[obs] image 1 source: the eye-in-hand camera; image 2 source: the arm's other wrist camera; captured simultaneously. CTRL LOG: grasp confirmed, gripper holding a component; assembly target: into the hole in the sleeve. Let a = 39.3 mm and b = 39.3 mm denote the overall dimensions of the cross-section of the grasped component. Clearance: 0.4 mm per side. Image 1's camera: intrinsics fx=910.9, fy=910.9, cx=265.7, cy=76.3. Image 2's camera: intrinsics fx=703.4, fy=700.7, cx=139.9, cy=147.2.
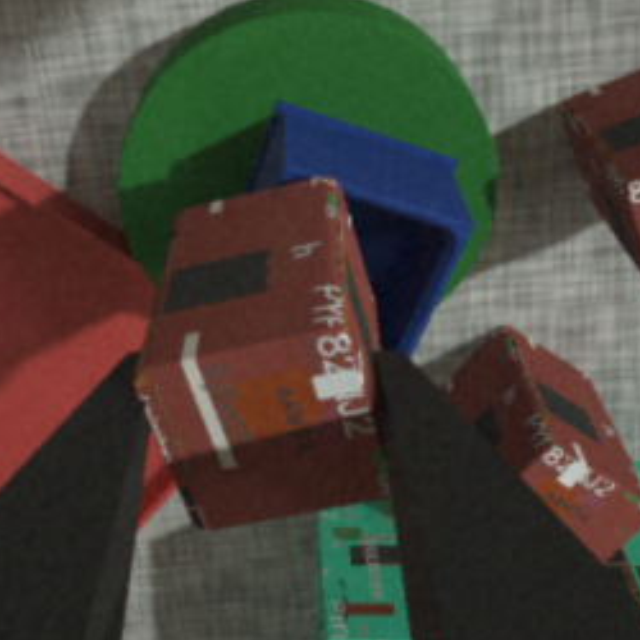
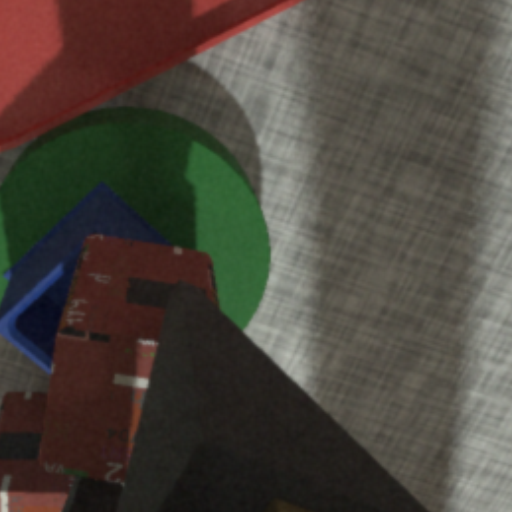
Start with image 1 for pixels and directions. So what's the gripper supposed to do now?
Tilt the component's back end 2° nearer to the camera, pivoting on its leading end. Roll it 36° clockwise, as seen from its back end. Shift the component 15.8 mm to the right and 8.2 mm further from the camera. Then slide it straight in.

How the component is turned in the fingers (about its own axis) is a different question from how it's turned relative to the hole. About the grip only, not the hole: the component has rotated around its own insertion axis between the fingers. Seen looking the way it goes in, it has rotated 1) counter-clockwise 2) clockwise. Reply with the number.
1

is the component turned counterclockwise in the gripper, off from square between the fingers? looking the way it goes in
yes

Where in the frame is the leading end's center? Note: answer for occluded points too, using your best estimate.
(276, 263)

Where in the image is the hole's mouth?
(344, 280)

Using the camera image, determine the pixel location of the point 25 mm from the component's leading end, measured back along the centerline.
(272, 330)

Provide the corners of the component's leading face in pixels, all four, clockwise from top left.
(173, 212), (334, 174), (375, 311), (223, 344)

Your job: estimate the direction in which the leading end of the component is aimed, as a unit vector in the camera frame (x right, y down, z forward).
[0.04, -0.37, 0.93]

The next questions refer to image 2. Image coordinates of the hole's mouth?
(97, 327)

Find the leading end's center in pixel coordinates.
(139, 300)

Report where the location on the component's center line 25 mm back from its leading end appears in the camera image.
(136, 343)

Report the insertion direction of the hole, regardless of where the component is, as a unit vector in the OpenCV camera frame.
[0.01, -0.30, 0.95]

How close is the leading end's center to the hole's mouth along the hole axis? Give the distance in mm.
4.0 mm

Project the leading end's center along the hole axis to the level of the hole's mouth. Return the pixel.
(139, 294)

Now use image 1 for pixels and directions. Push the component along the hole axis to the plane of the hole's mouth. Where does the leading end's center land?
(276, 254)
